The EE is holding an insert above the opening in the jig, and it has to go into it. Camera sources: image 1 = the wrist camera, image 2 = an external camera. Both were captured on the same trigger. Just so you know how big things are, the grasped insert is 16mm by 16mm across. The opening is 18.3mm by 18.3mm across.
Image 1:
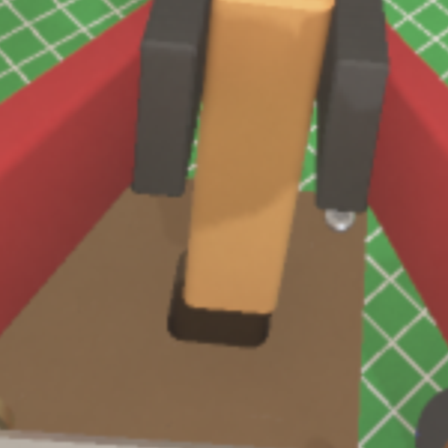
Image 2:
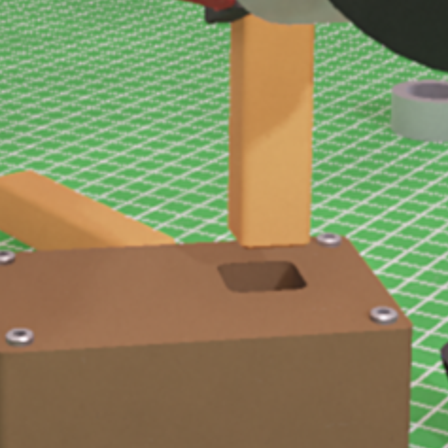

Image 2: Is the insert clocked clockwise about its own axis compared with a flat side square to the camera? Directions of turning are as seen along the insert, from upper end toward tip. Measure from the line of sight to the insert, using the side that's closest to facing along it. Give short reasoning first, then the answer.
Across its tip, its midline runs from [238, 239] to [298, 236]
Square to the camera, that would run from [237, 237] to [299, 239]
So it's rolled about 14° anticlockwise
Answer: No

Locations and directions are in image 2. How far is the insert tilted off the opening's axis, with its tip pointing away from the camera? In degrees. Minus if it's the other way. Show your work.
Tip at [268, 238]
30 mm back along its center line: [270, 108]
If it were straight, that would be at [269, 110]
The difference has a component of 1.5 px further from the camera
At about 1.25 px/mm, that's 1.5 / 1.25 = 1.2 mm
Its upper end leans asin(1.2 / 30) = 2° that way, so its tip points nearer to the camera
Answer: -2

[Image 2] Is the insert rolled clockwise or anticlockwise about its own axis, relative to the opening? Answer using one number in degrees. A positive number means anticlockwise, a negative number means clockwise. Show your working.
Across its tip, its midline runs from [238, 239] to [298, 236]
Matched to the opening, that would run from [237, 239] to [298, 237]
So it's rolled about 2° anticlockwise
Answer: 2

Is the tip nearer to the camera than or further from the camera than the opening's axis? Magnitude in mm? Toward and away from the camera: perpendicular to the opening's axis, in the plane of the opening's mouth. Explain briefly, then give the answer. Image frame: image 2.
Image 2: tip at [268, 238], opening at [261, 276]
Image 1: tip at [233, 271], opening at [222, 295]
Let g be the gap along the axis, d the offset away from image 2's camera, and s the offset to the right in image 2
s ≈ 1.4 mm
In image 2 it looks 8.5 mm out along the axis: 0.93 g + 0.36 d = 8.5
In image 1 it looks 4.2 mm out along the axis: 0.48 g + 0.85 d - 0.22 s = 4.2
Solving: g = 9.1 mm, d = 0.2 mm
Answer: 0.2 mm further

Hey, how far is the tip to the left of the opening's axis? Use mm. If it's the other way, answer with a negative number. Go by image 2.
-1.4

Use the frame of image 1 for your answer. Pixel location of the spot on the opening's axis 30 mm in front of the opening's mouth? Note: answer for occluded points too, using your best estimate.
[232, 202]

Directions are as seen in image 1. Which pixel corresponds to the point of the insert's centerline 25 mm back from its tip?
[245, 185]

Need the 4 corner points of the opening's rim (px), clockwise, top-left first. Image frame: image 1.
[180, 245], [277, 255], [267, 350], [163, 339]

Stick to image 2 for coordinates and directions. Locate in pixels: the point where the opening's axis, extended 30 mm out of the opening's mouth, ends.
[263, 149]

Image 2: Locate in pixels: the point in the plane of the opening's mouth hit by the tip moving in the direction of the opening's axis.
[267, 276]

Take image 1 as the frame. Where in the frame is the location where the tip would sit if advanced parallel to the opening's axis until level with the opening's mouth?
[230, 297]

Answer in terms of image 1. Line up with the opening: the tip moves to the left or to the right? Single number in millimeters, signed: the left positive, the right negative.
1.4

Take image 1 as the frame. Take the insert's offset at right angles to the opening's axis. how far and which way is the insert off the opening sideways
1.4 mm right

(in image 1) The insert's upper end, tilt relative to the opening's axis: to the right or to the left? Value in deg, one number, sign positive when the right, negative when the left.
1
